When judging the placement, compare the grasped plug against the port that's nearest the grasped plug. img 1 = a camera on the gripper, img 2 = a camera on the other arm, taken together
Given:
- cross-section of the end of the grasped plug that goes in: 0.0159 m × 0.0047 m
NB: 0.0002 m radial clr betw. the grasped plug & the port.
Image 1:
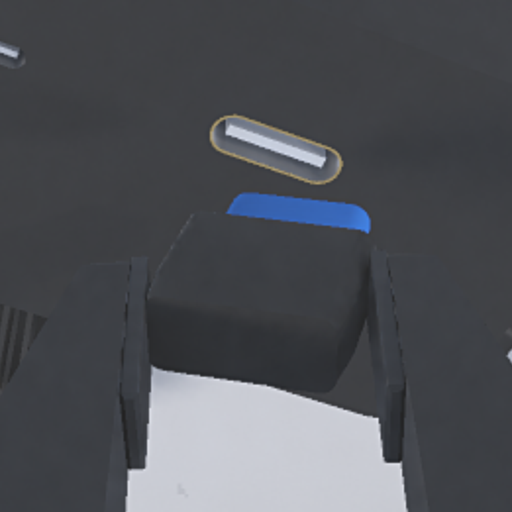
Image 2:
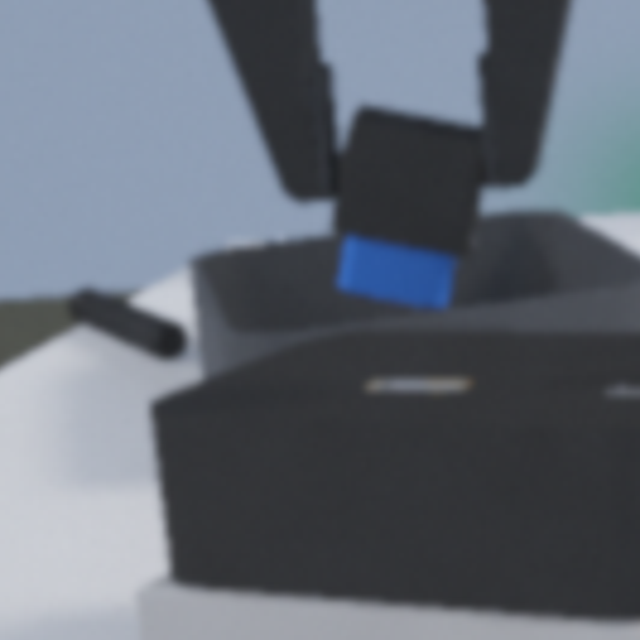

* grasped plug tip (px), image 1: (300, 215)
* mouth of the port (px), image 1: (276, 150)
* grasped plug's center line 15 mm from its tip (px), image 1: (268, 283)
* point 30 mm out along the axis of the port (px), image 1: (288, 313)
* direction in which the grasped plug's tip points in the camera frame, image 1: [0.26, -0.39, 0.88]
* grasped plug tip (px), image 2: (393, 295)
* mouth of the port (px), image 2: (417, 385)
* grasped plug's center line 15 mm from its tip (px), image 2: (409, 198)
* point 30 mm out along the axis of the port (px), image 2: (396, 183)
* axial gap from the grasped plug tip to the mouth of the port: 1.37 cm
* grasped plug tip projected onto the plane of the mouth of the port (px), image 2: (402, 387)
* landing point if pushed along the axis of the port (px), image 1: (294, 147)

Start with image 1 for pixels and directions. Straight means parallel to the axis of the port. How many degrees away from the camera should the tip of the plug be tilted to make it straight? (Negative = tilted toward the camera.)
-9°

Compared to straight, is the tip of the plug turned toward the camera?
No

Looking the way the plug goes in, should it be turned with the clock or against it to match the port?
With it

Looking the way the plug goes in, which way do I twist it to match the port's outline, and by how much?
Clockwise, 25°

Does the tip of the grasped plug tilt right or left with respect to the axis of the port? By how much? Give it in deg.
16 degrees right

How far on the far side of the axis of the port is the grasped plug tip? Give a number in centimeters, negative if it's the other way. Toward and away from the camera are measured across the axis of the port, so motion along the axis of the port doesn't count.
-0.01

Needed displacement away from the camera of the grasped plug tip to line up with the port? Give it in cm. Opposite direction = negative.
0.01

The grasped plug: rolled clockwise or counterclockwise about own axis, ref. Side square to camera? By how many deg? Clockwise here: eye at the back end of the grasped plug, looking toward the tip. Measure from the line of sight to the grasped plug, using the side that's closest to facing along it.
22 degrees counterclockwise

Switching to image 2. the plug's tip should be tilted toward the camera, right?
yes

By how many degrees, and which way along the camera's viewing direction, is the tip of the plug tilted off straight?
11° away from the camera
